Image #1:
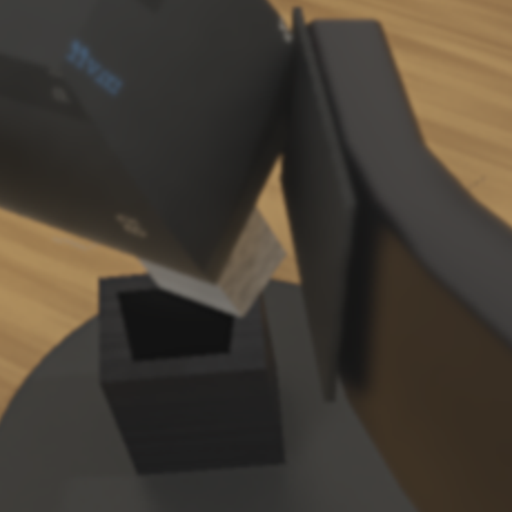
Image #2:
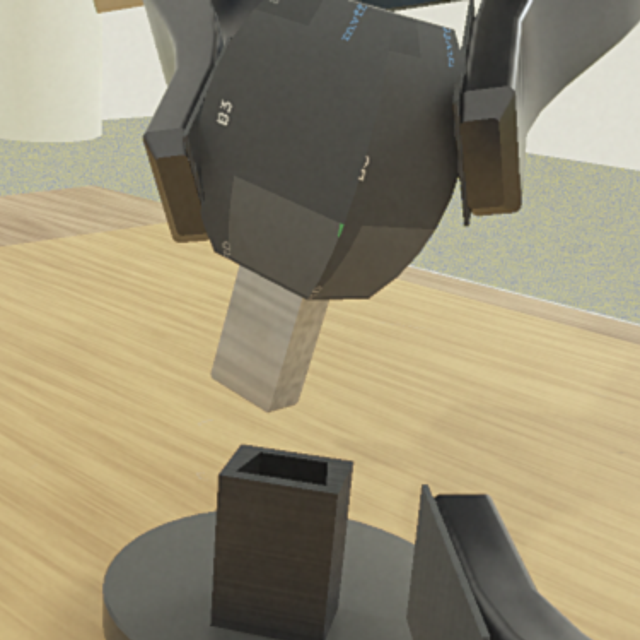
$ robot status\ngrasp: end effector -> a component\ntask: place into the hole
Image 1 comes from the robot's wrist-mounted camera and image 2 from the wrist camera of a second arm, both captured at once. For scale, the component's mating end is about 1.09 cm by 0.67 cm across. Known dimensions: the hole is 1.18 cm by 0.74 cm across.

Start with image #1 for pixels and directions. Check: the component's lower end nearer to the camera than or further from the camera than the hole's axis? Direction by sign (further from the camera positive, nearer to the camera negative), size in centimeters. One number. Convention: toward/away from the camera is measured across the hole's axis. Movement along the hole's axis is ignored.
-0.12
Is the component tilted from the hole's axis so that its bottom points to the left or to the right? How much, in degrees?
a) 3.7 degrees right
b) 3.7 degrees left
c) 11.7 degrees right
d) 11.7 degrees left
c
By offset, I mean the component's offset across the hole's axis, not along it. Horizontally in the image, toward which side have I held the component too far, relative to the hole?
The right.
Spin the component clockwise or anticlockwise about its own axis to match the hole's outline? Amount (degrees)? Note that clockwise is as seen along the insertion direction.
anticlockwise, 30.8 degrees
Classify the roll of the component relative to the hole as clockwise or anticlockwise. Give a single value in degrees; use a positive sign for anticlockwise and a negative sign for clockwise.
-30.8
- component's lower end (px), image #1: (218, 270)
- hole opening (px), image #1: (179, 321)
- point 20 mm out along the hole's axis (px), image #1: (146, 208)
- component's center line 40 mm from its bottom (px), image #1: (35, 21)
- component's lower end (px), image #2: (256, 393)
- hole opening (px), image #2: (287, 467)
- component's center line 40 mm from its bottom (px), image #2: (352, 61)
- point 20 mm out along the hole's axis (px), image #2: (299, 314)
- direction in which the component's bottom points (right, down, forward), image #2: [-0.24, 0.87, 0.44]
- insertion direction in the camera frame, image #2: [-0.03, 0.90, 0.44]
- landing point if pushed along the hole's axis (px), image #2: (252, 461)
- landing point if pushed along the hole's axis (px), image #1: (230, 319)
